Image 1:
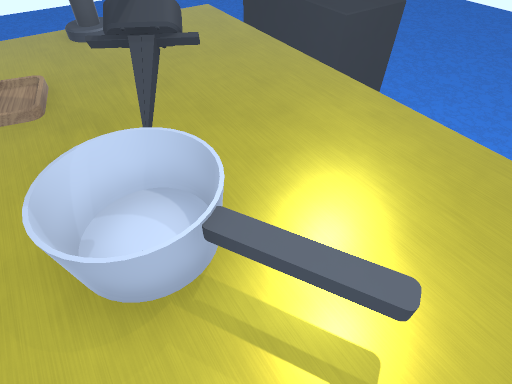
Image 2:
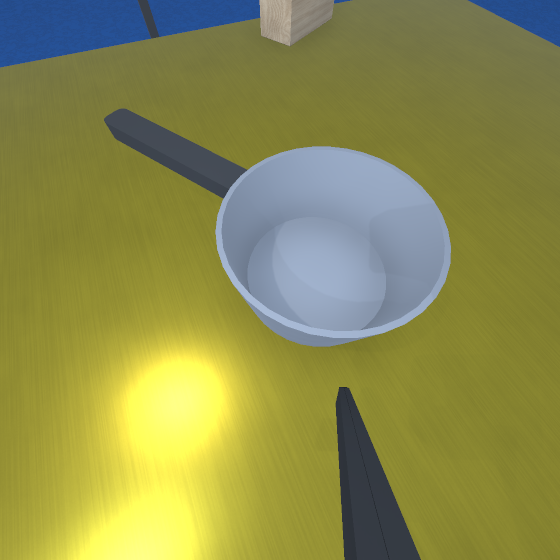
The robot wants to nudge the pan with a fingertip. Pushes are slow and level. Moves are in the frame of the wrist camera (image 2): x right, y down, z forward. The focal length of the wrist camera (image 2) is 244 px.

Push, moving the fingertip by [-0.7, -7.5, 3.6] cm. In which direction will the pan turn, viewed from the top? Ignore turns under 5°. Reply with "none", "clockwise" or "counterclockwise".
none

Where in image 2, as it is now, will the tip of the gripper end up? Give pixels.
[316, 255]

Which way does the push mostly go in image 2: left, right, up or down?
up

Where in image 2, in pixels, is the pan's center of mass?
[311, 252]

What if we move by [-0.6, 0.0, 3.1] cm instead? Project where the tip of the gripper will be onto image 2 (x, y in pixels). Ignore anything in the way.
[319, 371]

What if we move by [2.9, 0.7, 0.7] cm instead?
[391, 400]

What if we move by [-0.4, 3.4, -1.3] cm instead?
[339, 479]
